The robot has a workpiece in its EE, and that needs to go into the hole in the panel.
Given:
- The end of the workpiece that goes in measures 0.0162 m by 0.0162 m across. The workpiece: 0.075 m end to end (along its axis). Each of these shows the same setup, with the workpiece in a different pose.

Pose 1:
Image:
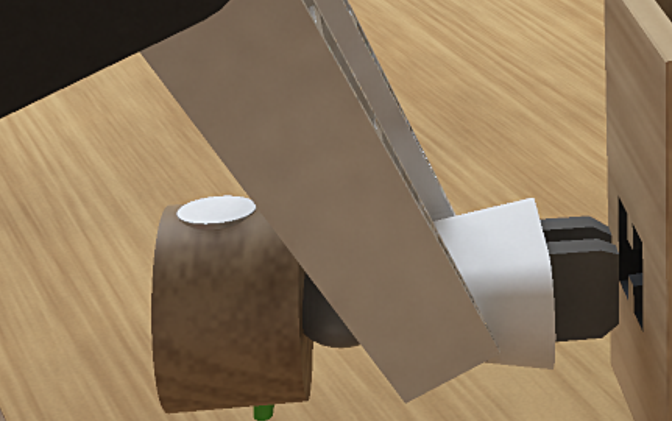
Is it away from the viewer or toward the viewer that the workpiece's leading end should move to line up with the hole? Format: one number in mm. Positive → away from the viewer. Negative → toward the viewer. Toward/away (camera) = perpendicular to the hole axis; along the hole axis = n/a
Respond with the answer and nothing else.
-1.0

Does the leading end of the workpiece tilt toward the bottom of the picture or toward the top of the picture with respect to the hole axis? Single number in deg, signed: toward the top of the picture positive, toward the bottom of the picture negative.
-4

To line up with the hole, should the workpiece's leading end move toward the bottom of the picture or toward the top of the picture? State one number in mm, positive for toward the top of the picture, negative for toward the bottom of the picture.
1.6

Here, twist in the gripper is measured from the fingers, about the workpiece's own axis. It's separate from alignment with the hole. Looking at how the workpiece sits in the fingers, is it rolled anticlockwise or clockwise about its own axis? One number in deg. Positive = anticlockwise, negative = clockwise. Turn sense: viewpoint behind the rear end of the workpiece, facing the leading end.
7

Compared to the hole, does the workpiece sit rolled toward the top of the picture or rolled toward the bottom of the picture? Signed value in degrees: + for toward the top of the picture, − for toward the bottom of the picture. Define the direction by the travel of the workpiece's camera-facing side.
7
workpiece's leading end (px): (613, 274)

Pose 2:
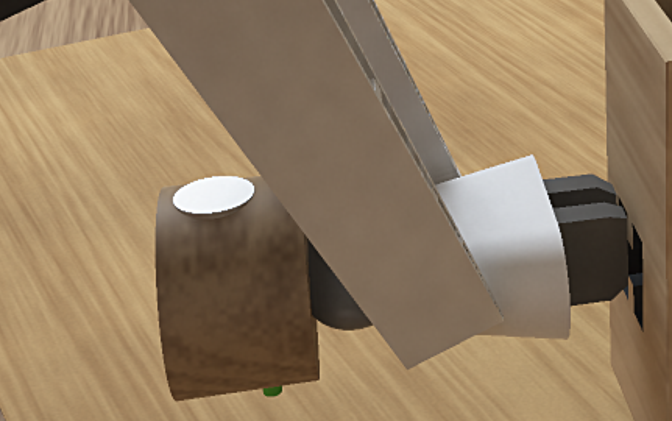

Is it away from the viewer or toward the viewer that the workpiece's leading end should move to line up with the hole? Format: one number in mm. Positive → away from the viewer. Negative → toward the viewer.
3.2

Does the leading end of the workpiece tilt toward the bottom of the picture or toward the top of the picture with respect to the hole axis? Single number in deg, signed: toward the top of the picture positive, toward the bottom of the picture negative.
-1

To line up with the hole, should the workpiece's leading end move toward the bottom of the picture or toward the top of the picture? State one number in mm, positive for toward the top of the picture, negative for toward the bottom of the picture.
-5.3

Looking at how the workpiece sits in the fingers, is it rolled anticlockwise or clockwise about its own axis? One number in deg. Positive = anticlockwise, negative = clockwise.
0

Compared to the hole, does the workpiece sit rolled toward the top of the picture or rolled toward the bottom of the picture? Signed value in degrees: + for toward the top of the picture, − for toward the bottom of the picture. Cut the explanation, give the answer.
0
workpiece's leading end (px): (620, 233)

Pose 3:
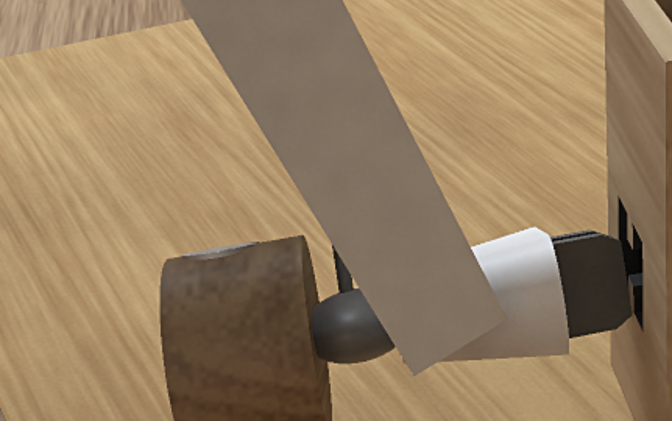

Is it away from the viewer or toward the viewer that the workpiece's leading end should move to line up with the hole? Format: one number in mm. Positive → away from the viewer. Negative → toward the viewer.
-1.2

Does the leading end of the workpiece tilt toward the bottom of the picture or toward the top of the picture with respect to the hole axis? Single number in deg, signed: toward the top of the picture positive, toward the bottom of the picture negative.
2

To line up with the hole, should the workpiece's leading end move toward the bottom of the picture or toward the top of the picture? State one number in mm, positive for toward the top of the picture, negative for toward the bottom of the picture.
1.8

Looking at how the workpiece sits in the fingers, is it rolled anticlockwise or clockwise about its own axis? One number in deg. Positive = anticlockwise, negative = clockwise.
0

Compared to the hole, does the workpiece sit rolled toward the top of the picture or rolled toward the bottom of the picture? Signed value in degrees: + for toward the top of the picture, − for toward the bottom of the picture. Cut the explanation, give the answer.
26
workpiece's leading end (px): (621, 274)

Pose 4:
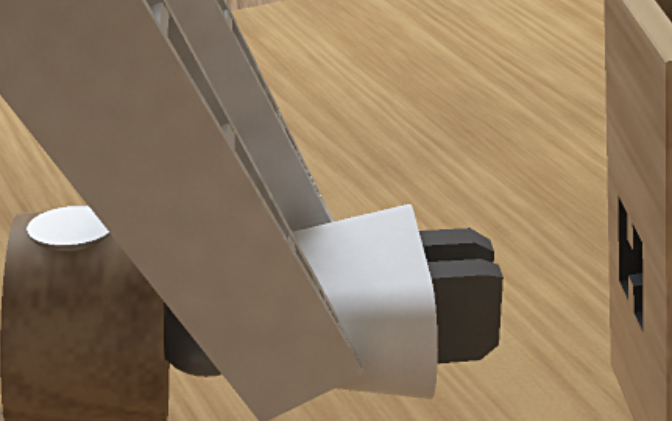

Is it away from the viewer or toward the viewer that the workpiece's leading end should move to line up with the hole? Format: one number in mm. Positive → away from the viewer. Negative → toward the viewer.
2.2

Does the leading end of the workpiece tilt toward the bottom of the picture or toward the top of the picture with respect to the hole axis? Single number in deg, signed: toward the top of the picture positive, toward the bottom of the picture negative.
-4

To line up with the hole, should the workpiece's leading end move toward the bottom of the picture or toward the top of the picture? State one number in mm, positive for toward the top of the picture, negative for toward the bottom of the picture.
1.5

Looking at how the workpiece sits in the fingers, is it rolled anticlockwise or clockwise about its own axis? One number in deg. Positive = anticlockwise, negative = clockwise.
0

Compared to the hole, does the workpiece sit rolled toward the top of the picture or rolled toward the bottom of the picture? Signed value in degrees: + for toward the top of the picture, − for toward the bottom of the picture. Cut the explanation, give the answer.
0
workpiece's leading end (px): (494, 291)

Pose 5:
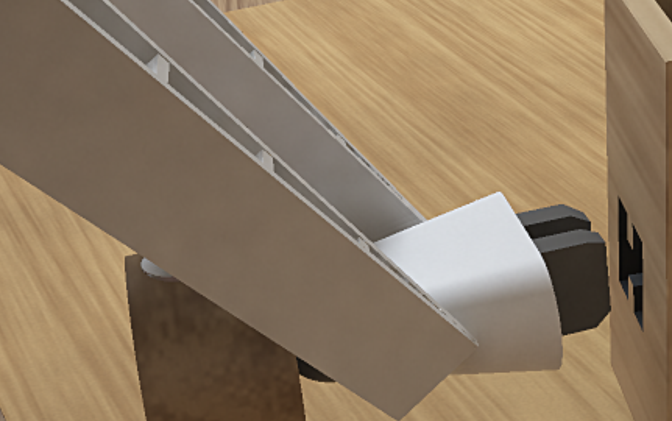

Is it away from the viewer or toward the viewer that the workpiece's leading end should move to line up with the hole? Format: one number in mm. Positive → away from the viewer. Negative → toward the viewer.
3.5

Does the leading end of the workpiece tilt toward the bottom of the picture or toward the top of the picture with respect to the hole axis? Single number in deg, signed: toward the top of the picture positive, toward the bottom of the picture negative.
4

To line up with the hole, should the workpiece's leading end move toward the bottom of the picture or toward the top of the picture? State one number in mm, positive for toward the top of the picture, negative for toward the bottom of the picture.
-1.2

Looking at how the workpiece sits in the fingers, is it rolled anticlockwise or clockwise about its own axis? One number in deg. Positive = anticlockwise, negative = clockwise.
0

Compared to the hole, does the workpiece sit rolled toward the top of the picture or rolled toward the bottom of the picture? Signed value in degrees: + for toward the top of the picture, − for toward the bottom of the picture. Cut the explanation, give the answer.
3
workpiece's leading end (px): (597, 260)

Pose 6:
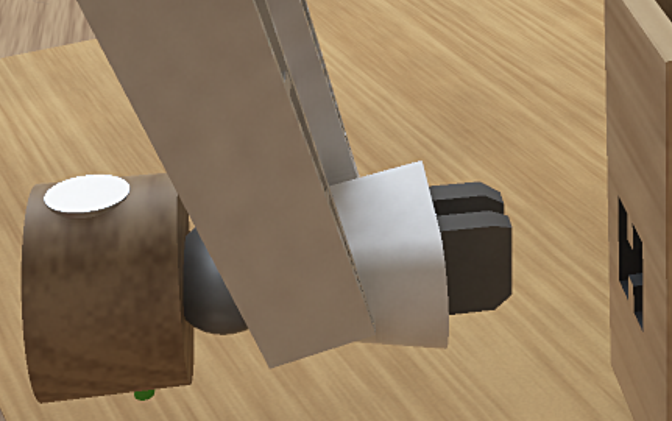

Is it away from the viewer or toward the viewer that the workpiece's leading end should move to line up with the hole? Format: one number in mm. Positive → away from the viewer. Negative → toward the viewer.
0.0

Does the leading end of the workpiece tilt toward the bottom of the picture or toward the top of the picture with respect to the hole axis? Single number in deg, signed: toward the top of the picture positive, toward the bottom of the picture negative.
-2

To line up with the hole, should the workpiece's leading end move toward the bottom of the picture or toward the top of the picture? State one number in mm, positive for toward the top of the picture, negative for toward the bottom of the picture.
-6.5

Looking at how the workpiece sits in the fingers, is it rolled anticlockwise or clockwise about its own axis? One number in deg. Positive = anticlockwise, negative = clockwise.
0

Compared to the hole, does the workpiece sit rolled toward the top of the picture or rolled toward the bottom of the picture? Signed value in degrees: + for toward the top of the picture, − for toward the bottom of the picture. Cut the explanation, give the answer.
0
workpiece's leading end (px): (506, 242)

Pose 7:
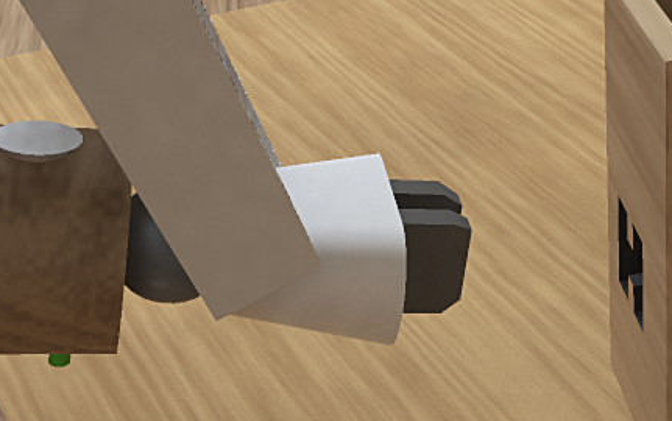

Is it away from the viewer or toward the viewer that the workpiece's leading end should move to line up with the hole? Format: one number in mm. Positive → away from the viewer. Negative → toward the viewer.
5.6

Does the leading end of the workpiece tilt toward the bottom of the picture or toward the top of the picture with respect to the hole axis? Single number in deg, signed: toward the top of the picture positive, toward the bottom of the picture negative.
-9

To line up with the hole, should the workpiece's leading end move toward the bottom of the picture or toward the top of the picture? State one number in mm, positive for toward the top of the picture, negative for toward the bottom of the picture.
-6.9

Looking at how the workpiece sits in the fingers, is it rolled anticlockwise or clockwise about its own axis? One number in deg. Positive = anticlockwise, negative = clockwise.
-18

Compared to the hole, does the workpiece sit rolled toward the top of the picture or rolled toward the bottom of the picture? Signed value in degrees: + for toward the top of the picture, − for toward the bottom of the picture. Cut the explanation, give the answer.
1
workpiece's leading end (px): (459, 246)

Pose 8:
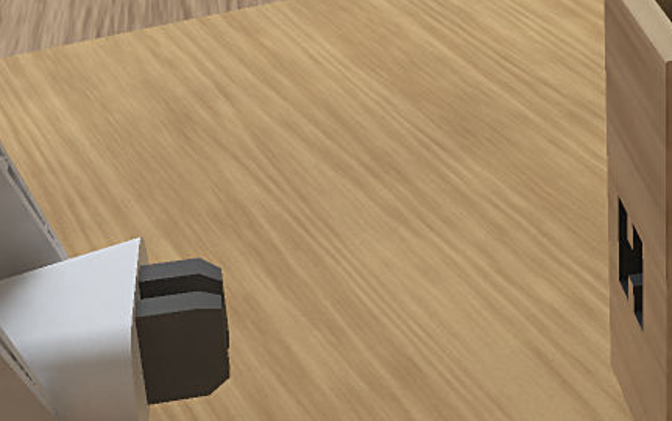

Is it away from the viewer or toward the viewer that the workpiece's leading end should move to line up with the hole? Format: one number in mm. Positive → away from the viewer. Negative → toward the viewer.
0.0

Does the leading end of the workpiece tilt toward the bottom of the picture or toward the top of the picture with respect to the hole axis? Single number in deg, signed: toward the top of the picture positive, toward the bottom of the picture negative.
0

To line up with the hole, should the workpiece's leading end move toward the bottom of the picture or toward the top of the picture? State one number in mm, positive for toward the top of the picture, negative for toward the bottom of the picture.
0.0

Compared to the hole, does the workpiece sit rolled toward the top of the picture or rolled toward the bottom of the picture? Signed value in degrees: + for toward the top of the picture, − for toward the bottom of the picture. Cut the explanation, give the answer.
0
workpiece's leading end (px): (225, 322)
